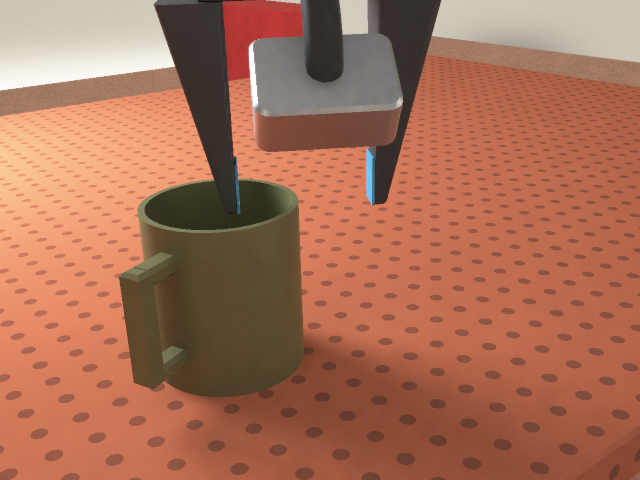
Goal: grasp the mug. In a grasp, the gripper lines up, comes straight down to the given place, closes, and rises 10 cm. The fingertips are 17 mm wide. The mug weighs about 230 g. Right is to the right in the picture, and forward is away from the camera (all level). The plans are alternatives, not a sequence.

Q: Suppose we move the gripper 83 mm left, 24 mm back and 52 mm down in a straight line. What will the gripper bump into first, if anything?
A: The mug

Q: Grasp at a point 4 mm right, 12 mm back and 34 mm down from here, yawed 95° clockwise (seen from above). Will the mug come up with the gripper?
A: No.

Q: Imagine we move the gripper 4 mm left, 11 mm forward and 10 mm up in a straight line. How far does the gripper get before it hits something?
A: All the way

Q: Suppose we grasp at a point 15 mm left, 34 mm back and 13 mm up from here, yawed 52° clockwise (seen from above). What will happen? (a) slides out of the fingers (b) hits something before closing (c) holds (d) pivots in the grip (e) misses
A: e

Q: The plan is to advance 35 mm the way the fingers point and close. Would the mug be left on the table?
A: No

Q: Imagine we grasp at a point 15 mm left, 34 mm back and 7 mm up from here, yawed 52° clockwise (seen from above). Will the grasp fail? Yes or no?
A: Yes

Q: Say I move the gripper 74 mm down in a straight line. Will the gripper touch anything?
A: No.

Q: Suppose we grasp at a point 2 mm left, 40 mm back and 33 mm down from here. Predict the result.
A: A finger hits the mug on the way in.

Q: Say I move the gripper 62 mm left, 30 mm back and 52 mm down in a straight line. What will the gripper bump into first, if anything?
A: The mug

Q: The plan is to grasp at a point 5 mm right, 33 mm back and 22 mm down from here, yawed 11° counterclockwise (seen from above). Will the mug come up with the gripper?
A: No.
